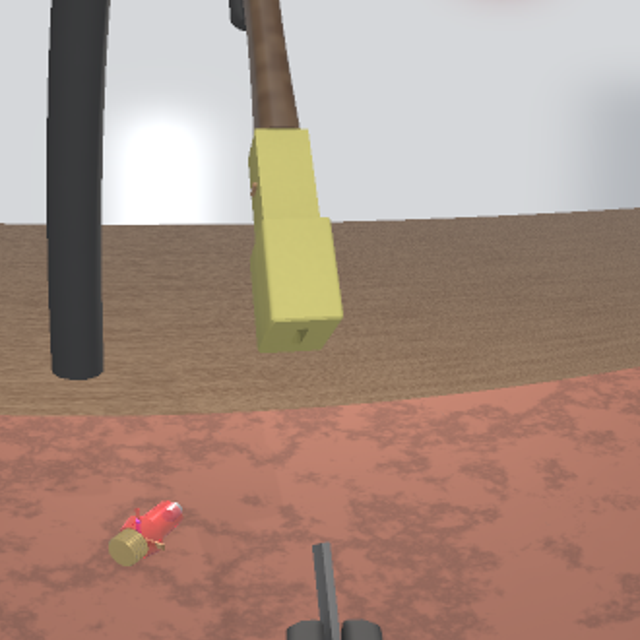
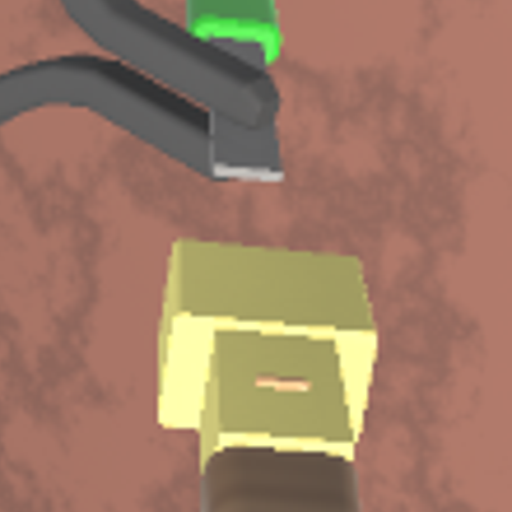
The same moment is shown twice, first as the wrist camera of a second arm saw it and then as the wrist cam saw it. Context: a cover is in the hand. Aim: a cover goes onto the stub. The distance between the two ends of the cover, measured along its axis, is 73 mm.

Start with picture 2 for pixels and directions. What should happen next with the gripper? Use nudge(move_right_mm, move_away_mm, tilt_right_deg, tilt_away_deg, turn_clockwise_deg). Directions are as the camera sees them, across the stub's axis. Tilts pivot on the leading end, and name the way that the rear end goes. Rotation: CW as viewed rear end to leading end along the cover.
nudge(0.2, 0.0, 0, 0, 0)
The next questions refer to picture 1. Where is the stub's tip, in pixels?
[320, 543]
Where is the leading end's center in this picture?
[298, 337]
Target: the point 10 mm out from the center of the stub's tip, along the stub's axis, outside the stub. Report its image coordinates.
[312, 463]
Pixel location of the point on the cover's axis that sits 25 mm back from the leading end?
[279, 166]
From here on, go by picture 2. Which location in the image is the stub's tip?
[248, 173]
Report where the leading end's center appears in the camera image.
[258, 299]
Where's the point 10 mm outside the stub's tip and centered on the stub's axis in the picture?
[252, 216]
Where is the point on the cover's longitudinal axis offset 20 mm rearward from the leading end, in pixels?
[271, 424]
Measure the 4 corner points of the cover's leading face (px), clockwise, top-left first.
[173, 236], [360, 255], [341, 359], [158, 341]
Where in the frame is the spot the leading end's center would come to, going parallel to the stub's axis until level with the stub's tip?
[246, 174]
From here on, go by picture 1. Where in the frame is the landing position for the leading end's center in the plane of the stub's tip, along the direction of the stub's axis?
[321, 543]
